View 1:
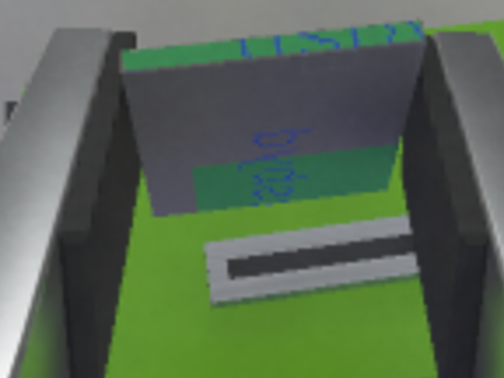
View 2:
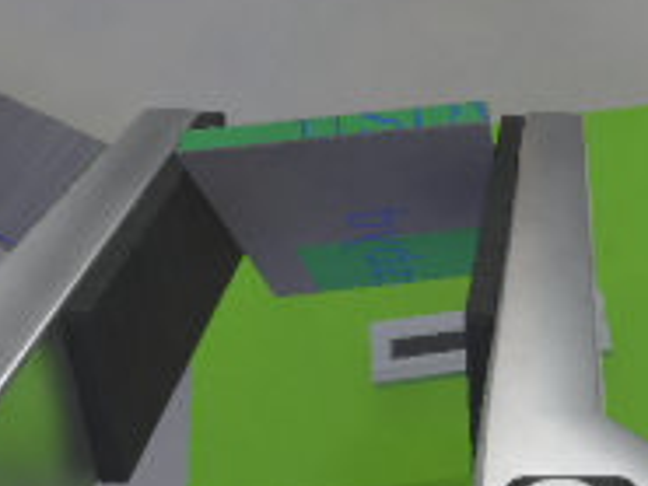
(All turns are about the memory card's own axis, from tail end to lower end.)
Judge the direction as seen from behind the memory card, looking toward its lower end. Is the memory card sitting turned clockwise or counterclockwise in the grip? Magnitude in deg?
counterclockwise, 7°
